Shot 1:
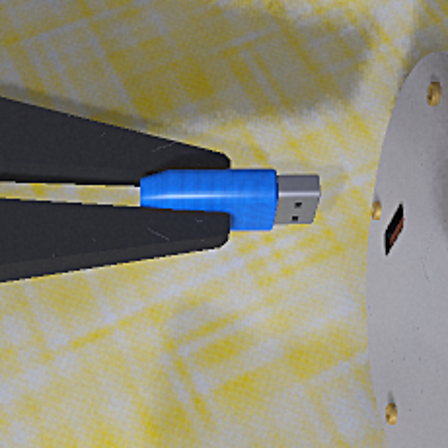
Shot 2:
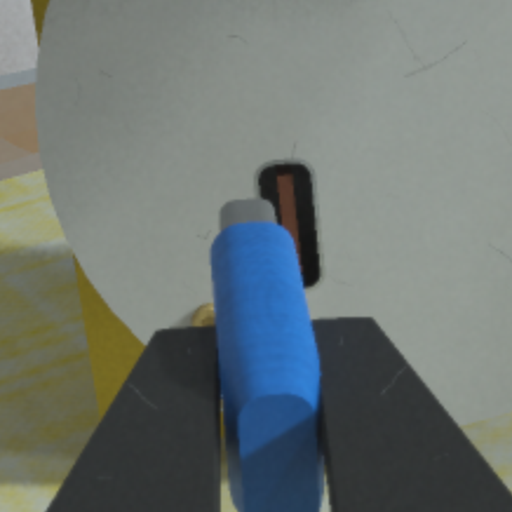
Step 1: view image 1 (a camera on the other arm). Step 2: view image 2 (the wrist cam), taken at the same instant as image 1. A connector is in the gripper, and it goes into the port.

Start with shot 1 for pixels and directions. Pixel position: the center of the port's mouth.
(393, 229)
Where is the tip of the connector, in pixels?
(315, 199)
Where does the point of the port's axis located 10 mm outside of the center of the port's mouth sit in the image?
(348, 227)
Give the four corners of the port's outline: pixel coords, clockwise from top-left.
(402, 199), (404, 225), (385, 257), (384, 233)
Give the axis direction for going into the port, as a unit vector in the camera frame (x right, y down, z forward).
[1.00, 0.05, 0.00]
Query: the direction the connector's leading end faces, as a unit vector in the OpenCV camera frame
[1.00, -0.01, -0.02]
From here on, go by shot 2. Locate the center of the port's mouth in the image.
(289, 227)
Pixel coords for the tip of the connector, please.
(250, 265)
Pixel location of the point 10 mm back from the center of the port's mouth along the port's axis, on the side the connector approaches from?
(293, 261)
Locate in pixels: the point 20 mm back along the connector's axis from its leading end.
(263, 360)
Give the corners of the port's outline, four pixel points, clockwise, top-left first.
(256, 166), (309, 160), (321, 286), (270, 291)
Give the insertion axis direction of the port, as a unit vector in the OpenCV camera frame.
[-0.03, -0.38, 0.93]
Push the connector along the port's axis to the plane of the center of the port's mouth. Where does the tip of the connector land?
(247, 205)
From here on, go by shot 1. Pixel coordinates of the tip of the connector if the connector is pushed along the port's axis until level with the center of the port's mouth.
(396, 203)
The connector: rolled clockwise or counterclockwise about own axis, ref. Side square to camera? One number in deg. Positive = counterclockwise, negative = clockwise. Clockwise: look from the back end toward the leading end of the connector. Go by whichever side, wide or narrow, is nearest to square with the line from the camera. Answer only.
+26
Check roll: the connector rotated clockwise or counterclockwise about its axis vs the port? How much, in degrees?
3° clockwise
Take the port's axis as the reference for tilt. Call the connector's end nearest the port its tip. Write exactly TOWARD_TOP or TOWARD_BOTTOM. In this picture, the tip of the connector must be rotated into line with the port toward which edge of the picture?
TOWARD_BOTTOM
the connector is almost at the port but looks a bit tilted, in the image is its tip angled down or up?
its tip is angled up.
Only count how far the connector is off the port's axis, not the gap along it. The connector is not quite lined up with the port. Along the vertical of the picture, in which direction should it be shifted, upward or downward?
Downward
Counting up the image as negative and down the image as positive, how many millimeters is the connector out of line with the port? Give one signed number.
-5.7 mm
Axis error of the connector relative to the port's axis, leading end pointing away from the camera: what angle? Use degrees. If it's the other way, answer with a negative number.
-2
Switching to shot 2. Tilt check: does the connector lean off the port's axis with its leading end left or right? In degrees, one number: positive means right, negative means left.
-2
